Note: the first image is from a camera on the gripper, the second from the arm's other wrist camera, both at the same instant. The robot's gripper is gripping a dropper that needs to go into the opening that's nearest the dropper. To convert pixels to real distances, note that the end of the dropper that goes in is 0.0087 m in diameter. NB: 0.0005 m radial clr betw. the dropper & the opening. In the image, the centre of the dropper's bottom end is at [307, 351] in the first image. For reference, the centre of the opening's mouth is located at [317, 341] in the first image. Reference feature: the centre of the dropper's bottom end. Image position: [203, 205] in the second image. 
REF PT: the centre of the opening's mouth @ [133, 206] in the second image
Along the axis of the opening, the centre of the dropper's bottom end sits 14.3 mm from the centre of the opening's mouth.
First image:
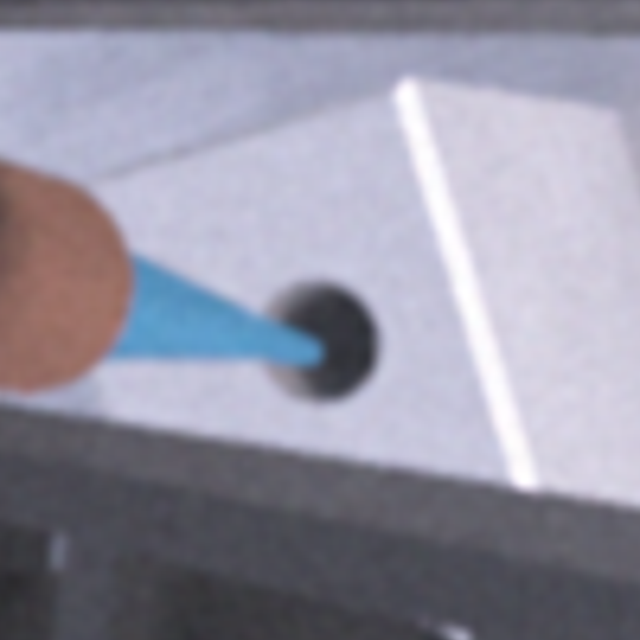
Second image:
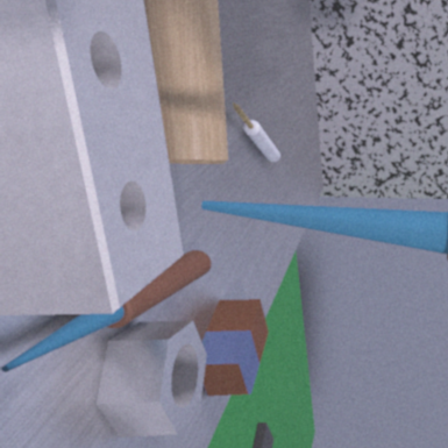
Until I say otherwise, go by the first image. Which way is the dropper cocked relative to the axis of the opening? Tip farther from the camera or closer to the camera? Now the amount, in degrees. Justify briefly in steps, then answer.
If it were straight, the dropper would be seen about 20° from end-on
It's seen about 19° from end-on
Its back end leans 20 - 19 = 1° closer to the camera, so its tip points farther from the camera
So: Farther, 1 deg
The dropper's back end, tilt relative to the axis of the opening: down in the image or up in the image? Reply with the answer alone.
Up
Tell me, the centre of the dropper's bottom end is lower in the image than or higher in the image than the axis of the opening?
Lower
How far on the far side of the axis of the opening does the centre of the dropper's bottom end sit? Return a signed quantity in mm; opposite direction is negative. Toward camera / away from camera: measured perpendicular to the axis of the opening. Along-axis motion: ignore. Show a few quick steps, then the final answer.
The first image: tip at [307, 351], opening at [317, 341]
The second image: tip at [203, 205], opening at [133, 206]
Let g be the gap along the axis, d the offset away from the first image's camera, and s the offset downward in the first image
s ≈ 0.7 mm
In the first image it looks 0.7 mm out along the axis: 0.34 g + 0.94 d = 0.7
In the second image it looks 10.9 mm out along the axis: 0.9 g + 0.43 d - 0.03 s = 10.9
Solving: g = 14.2 mm, d = -4.4 mm
So: -4.4
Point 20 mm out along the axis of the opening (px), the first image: [214, 347]
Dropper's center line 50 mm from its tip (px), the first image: [13, 280]
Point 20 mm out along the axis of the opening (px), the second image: [242, 207]
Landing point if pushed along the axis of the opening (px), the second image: [120, 203]
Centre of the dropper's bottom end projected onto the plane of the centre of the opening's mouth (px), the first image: [377, 347]
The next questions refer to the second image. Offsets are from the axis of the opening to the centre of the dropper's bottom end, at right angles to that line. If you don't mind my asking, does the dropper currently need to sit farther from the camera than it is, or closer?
farther
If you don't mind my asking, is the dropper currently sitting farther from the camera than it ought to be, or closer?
closer
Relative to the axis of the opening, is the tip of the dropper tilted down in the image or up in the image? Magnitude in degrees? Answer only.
Up, 6 deg
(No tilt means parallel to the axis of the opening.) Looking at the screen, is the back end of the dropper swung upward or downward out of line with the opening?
downward
